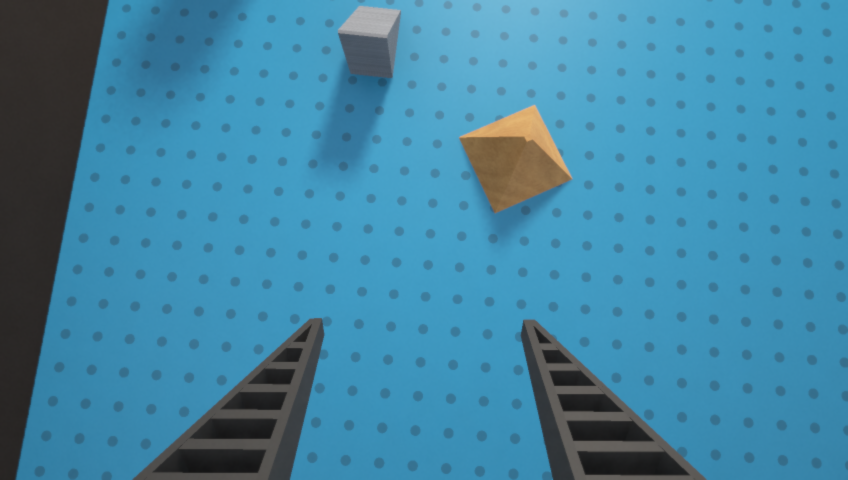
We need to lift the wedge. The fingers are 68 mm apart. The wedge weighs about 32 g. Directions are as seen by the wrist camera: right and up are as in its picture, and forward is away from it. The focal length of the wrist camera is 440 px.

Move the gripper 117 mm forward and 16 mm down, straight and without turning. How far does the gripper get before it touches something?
All the way

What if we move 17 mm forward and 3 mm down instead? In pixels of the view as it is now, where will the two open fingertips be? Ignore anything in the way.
[334, 325] and [512, 327]

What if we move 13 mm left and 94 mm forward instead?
[337, 293] and [460, 294]

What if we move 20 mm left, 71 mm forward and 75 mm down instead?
[316, 448] and [451, 449]

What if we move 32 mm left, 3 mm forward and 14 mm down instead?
[232, 364] and [427, 365]
